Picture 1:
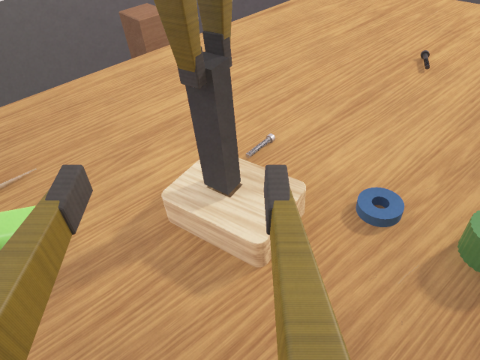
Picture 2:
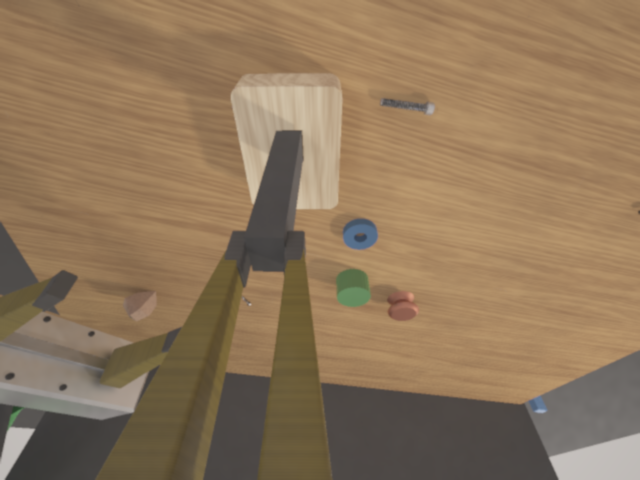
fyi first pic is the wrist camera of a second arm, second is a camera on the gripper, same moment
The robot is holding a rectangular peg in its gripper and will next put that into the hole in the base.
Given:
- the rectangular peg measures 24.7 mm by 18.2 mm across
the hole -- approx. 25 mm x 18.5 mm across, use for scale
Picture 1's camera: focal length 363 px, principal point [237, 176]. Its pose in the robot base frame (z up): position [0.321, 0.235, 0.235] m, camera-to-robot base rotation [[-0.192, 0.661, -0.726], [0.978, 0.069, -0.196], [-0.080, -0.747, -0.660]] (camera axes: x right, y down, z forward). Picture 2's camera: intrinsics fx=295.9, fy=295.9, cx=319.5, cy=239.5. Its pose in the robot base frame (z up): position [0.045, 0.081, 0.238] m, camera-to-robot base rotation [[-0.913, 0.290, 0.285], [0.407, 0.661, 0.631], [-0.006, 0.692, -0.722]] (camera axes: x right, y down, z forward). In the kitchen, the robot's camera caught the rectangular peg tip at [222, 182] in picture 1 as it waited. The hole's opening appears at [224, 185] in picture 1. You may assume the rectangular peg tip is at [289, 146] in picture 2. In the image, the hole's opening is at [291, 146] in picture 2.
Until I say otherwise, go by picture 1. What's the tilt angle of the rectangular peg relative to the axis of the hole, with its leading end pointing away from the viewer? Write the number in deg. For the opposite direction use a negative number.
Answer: 2
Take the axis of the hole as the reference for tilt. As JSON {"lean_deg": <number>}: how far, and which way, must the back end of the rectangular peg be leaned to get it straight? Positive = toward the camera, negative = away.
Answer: {"lean_deg": -2}
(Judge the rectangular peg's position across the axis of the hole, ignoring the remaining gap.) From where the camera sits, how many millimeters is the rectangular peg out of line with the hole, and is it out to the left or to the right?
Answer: 1.3 mm, to the left
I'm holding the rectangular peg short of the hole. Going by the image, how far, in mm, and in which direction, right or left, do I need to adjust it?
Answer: 1.3 mm, right
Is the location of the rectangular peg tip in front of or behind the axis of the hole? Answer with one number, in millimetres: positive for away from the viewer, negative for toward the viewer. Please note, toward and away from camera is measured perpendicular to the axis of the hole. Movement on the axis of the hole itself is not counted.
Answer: 0.5
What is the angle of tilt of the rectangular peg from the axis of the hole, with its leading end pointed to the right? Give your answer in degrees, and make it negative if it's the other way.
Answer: 0
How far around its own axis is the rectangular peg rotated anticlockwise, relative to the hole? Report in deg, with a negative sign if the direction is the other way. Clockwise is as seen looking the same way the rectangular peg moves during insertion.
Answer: 0
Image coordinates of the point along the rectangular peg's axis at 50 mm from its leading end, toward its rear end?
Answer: [215, 134]
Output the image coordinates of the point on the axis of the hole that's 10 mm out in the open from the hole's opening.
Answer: [223, 176]
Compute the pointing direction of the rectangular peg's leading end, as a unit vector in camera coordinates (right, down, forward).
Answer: [0.08, 0.73, 0.68]
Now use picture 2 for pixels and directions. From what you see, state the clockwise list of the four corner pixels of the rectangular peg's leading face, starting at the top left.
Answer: [275, 130], [301, 130], [302, 161], [279, 161]
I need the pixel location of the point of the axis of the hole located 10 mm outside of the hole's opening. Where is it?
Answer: [289, 152]
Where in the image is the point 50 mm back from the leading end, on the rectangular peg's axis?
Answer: [281, 185]
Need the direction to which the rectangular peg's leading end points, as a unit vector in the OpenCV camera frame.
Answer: [0.03, -0.71, 0.71]
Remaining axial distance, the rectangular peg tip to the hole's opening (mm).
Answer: 3.0 mm
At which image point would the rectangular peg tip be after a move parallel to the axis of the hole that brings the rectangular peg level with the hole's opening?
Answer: [290, 144]
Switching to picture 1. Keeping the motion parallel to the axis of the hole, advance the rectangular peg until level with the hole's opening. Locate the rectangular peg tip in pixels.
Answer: [222, 185]
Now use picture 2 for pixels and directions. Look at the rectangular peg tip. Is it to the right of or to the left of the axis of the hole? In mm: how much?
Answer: left, 0.8 mm
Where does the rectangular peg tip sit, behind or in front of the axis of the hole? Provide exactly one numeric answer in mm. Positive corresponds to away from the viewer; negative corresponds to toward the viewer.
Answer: -1.1
